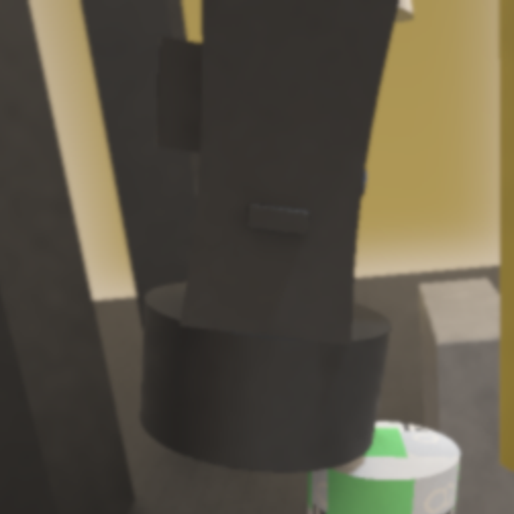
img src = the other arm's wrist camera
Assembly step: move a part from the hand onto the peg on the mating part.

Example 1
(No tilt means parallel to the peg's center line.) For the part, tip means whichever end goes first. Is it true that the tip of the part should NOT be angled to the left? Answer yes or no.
yes
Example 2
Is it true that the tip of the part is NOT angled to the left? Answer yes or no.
no
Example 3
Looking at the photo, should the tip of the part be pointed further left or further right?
It should be pointed further right.
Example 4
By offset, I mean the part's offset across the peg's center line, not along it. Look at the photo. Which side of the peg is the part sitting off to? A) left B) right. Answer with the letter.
A
